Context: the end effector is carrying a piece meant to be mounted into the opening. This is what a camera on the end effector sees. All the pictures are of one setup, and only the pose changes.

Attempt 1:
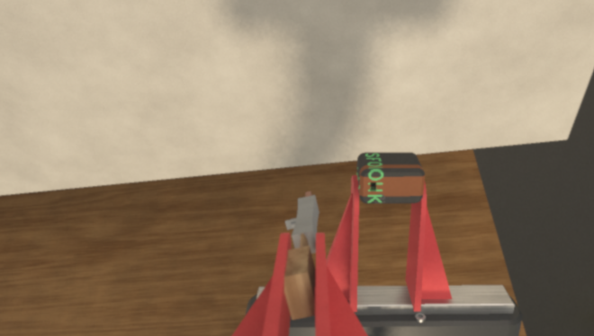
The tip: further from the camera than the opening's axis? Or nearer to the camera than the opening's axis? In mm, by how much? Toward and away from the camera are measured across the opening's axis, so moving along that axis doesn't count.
nearer, 13.8 mm

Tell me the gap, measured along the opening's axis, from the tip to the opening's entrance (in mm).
29.1 mm

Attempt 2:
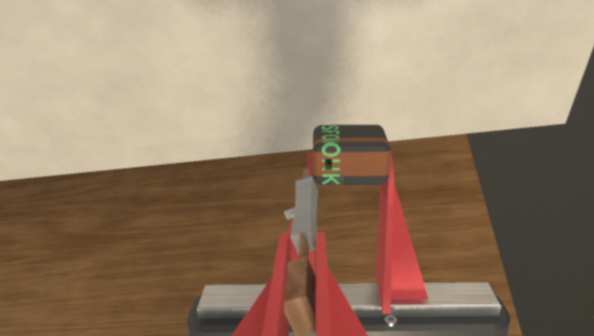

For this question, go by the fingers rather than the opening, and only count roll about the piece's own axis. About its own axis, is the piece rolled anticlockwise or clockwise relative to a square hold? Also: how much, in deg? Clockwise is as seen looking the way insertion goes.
anticlockwise, 18°

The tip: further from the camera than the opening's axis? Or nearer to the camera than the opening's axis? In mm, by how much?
further, 3.0 mm

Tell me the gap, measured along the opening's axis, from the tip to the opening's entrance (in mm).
0.8 mm

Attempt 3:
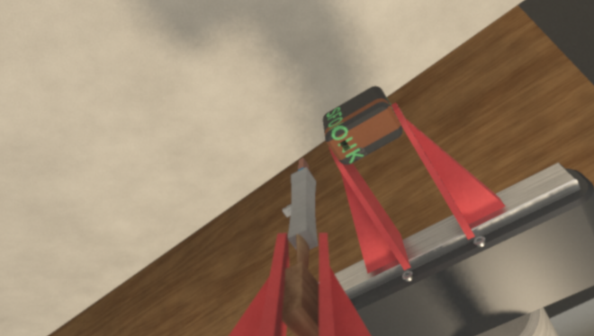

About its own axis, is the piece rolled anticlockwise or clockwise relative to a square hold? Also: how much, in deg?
anticlockwise, 29°

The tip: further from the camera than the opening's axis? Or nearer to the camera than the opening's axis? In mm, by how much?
nearer, 3.3 mm

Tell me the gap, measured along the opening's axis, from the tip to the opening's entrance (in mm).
15.7 mm

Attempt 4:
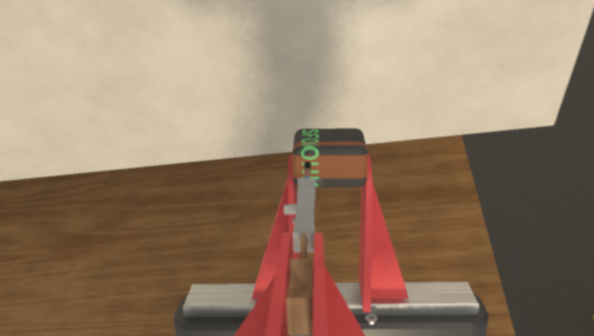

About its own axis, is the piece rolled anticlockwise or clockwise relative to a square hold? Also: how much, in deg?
0°

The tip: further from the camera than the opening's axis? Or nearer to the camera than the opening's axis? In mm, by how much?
0.0 mm

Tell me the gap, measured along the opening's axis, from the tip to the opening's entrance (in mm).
5.0 mm

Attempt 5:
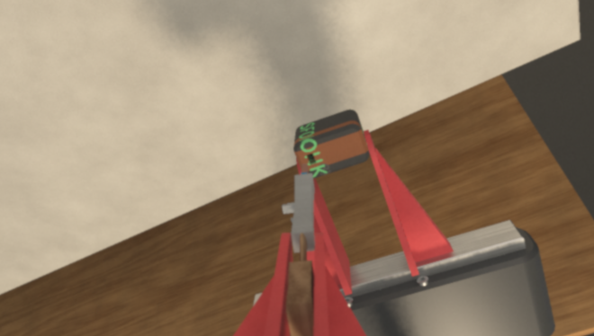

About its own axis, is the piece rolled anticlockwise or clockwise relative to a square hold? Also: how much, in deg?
anticlockwise, 6°

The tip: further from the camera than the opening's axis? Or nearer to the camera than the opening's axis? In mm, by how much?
nearer, 4.1 mm

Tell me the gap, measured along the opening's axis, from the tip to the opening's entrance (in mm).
17.2 mm

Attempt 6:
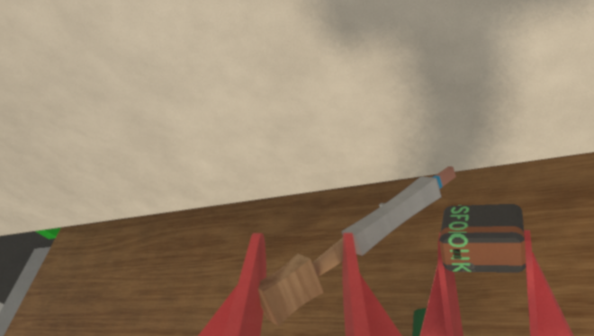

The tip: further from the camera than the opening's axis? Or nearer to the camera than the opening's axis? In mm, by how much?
nearer, 32.4 mm

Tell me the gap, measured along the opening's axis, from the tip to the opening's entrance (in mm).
1.8 mm

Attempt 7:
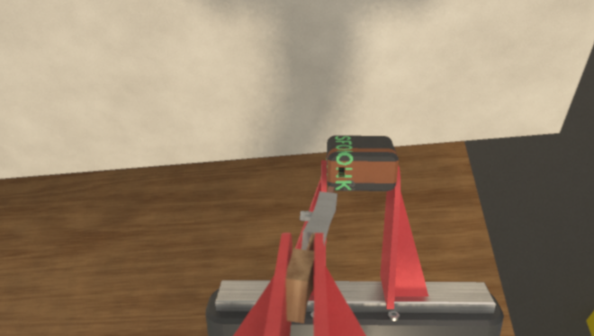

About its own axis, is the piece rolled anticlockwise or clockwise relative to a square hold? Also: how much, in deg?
clockwise, 5°

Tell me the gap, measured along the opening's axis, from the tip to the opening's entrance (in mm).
15.5 mm
